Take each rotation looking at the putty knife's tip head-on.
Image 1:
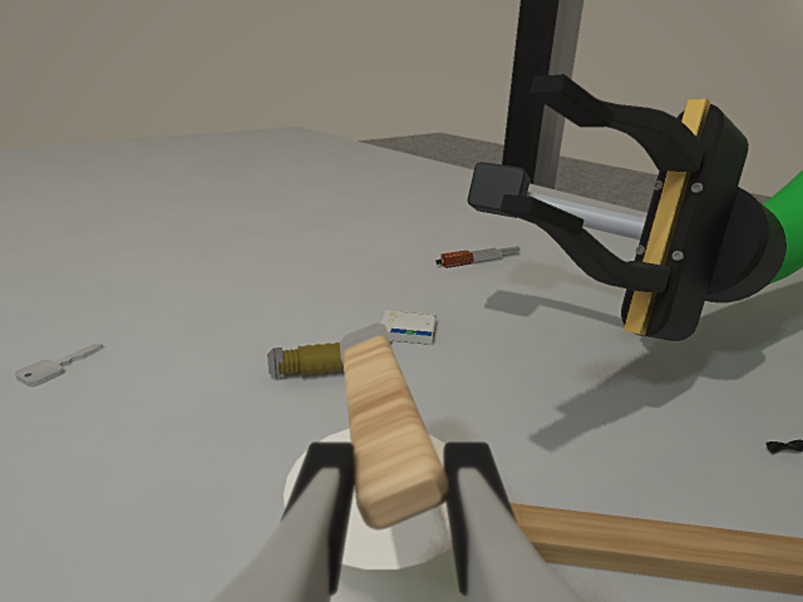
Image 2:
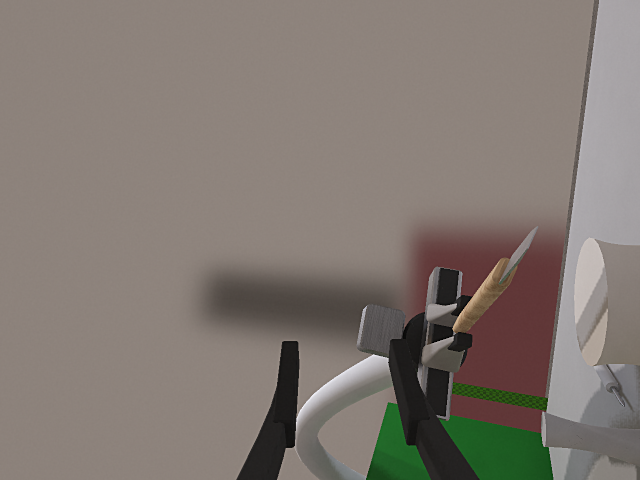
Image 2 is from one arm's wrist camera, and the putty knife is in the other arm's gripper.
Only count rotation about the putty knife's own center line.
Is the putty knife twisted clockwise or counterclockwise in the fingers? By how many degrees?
21 degrees clockwise

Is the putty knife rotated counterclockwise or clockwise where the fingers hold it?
clockwise
